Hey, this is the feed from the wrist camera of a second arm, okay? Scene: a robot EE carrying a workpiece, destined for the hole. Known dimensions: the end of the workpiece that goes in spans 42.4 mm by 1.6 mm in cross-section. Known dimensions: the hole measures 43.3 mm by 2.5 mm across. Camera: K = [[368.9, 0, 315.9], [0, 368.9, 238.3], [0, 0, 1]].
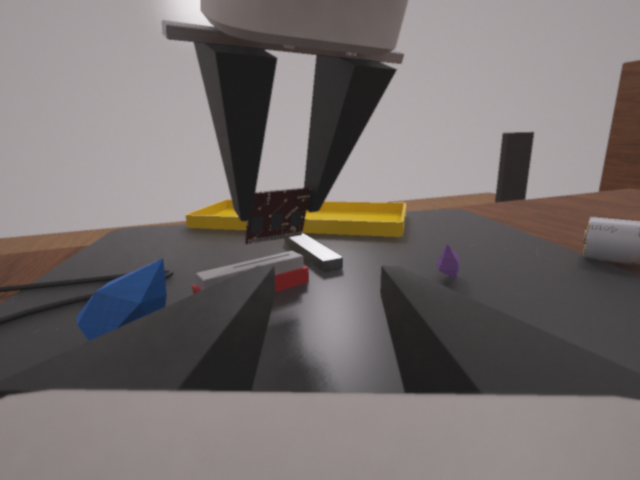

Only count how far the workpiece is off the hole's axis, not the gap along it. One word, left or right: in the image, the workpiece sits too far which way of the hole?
right
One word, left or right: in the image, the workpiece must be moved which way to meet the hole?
left
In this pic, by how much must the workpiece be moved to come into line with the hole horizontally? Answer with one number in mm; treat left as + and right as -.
+9.0 mm
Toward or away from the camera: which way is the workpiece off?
Away from the camera
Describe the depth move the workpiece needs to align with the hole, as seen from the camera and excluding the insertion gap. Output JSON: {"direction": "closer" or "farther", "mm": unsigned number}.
{"direction": "closer", "mm": 3.5}
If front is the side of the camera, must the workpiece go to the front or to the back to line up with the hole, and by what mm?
To the front, 3.5 mm.
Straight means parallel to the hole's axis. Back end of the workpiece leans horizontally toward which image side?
Right
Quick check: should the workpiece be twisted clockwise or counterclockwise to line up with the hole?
counterclockwise
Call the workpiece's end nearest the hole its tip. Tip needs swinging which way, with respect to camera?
Toward the camera.
